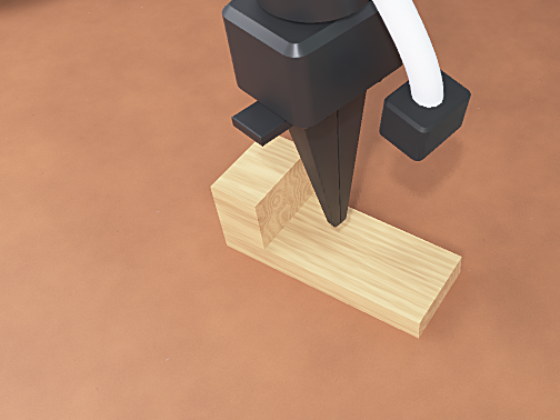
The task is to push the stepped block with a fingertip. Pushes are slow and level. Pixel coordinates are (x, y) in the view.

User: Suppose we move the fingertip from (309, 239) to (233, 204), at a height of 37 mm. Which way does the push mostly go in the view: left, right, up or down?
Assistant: left

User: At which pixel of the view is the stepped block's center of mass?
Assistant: (314, 229)

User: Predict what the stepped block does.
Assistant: It slides, and turns clockwise by about 15° (seen from above).
